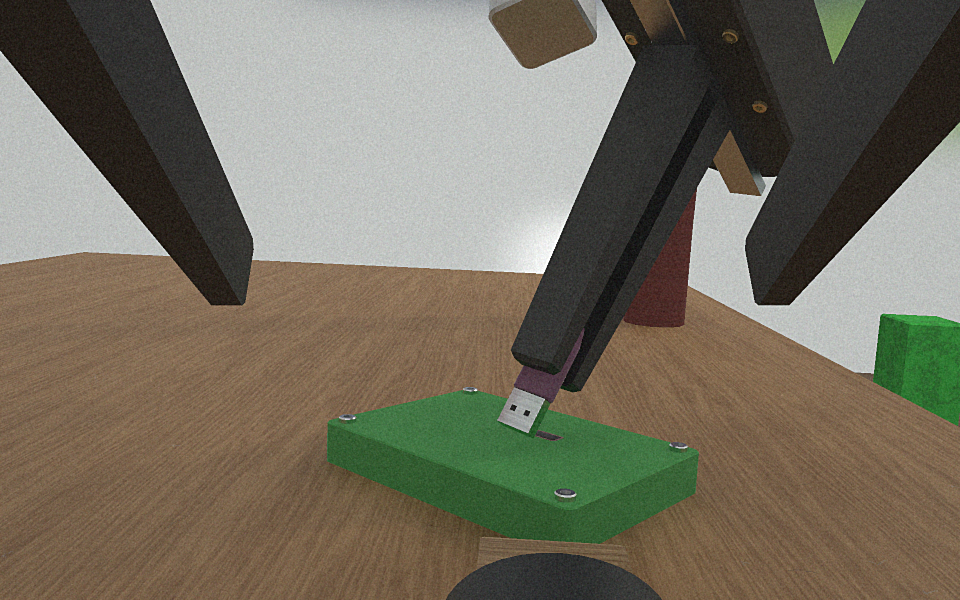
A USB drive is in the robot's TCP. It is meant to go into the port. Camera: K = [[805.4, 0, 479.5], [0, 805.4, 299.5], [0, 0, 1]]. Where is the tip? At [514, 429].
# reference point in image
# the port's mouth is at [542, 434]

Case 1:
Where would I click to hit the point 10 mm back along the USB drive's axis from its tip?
[529, 400]
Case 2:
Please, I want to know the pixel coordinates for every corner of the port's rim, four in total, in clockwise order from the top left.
[523, 431], [532, 428], [561, 437], [552, 440]
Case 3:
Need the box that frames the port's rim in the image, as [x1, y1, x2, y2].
[523, 428, 561, 440]
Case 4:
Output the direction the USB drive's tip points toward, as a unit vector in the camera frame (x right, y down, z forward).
[-0.46, 0.85, -0.25]
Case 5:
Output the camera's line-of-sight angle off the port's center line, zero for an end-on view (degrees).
73
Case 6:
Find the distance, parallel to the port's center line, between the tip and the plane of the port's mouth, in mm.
6.7 mm
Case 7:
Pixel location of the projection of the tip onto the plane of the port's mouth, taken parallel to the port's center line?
[513, 451]
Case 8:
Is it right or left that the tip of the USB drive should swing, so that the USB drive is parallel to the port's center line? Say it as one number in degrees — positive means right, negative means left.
+23
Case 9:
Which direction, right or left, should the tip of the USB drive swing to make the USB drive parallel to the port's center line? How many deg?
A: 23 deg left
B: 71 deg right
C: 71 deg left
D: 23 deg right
D
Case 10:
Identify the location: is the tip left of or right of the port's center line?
left
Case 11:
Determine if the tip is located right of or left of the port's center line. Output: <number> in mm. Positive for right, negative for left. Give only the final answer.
-8.7
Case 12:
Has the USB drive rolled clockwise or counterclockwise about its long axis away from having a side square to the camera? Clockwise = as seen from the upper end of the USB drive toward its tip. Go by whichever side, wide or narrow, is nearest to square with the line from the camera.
clockwise
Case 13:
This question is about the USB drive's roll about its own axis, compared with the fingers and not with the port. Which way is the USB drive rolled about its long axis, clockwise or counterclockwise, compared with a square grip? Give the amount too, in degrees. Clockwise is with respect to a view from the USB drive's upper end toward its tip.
4 deg counterclockwise
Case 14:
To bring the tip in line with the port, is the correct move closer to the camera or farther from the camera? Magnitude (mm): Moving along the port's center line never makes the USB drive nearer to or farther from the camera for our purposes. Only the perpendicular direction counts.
18.8 mm farther
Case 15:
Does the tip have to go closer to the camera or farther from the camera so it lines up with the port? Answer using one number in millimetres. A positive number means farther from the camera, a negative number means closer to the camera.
+18.8
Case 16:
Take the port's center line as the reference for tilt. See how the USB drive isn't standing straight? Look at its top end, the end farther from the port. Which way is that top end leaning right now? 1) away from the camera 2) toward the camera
1
